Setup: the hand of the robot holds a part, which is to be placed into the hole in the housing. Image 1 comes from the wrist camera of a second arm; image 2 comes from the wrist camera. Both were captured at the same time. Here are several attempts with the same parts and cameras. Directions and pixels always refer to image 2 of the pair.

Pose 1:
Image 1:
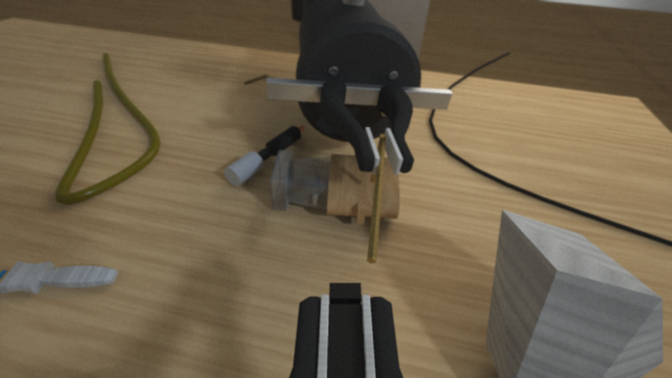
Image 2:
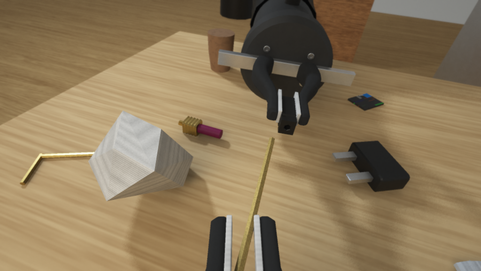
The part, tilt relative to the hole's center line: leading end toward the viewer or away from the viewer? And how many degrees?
1 degree away
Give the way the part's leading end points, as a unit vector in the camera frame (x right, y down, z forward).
[0.25, -0.60, 0.76]

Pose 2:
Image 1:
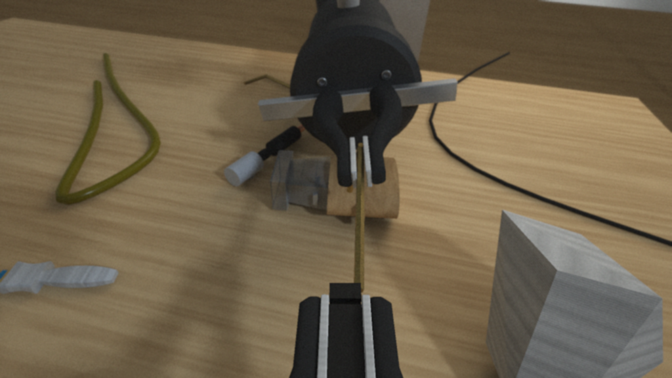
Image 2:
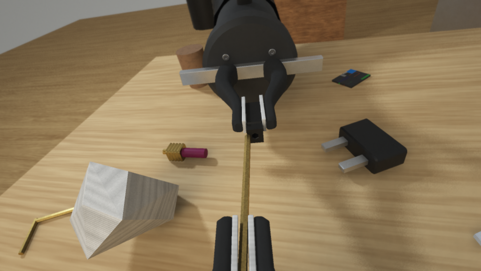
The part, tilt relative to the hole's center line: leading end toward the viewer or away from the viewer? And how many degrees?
0 degrees
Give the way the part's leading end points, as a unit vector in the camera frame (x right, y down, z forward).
[0.05, -0.63, 0.77]

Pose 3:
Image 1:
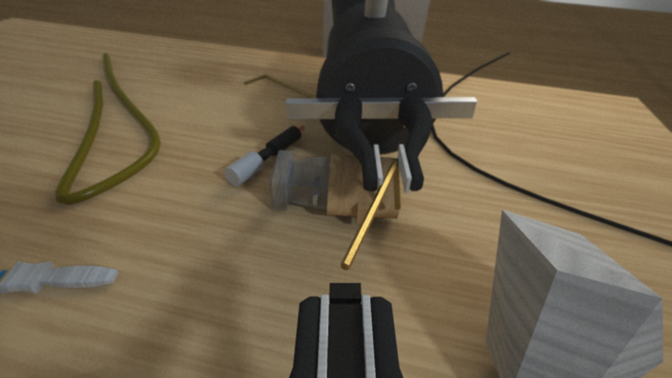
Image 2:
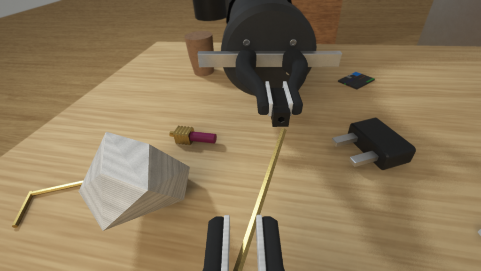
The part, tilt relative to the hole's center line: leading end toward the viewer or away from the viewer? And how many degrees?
2 degrees toward
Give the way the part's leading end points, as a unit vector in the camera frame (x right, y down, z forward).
[0.33, -0.69, 0.64]

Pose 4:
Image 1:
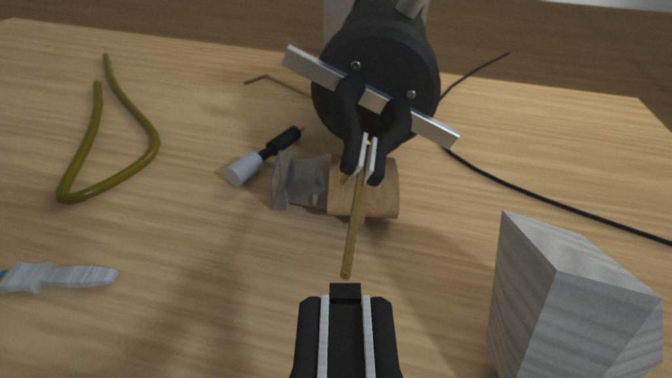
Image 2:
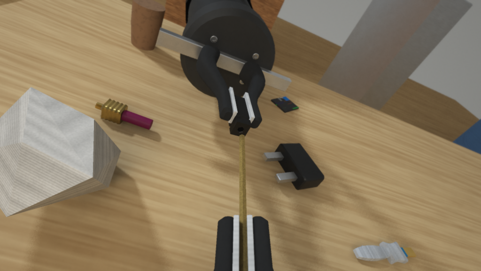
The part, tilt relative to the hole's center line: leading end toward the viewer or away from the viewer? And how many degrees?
4 degrees away
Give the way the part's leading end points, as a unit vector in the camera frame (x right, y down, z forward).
[0.00, -0.63, 0.78]
